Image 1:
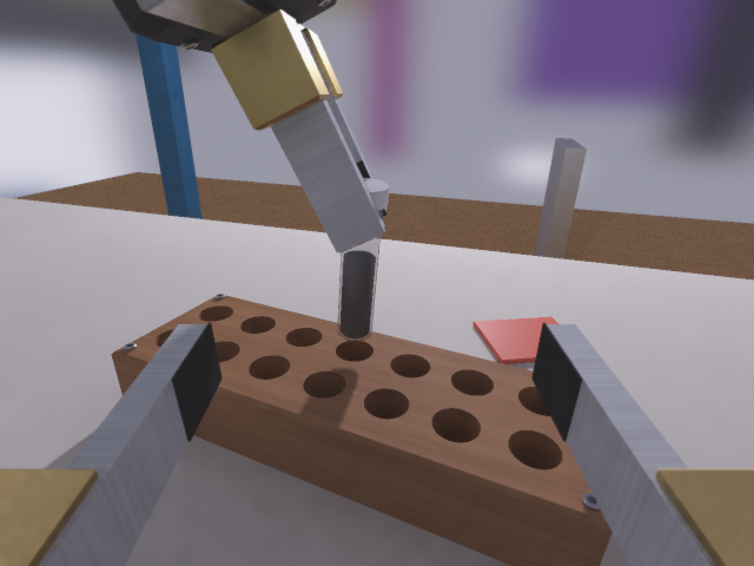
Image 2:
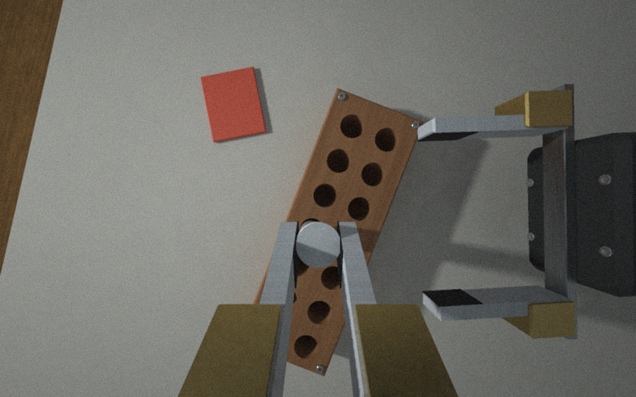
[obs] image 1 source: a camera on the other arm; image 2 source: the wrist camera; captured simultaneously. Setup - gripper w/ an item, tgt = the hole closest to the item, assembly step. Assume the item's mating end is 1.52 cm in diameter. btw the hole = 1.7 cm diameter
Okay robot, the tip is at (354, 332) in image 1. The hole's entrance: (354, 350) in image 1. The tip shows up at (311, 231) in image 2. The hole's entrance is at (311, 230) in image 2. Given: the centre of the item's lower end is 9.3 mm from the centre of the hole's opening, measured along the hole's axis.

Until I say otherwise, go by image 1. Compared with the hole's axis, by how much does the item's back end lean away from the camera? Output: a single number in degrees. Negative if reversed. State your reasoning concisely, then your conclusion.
Tip at (354, 332)
30 mm back along its center line: (358, 271)
If it were straight, that would be at (354, 268)
The difference has a component of 2.3 px toward the camera
At about 0.94 px/mm, that's 2.3 / 0.94 = 2.4 mm
Its back end leans asin(2.4 / 30) = 5° that way, so its tip points away from the camera
So: -5

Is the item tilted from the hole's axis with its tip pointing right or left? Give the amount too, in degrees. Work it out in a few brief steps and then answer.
Tip at (354, 332)
30 mm back along its center line: (358, 271)
If it were straight, that would be at (354, 268)
The difference has a component of 4.0 px right
At about 2.46 px/mm, that's 4.0 / 2.46 = 1.6 mm
Its back end leans asin(1.6 / 30) = 3° that way, so its tip points left
So: 3° left
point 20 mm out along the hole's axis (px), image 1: (354, 310)
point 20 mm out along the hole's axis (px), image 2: (310, 234)
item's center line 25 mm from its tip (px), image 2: (313, 235)
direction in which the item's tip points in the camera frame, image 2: [-0.07, 0.06, 1.00]
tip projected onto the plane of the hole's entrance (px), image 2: (311, 230)
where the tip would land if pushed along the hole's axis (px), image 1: (354, 350)
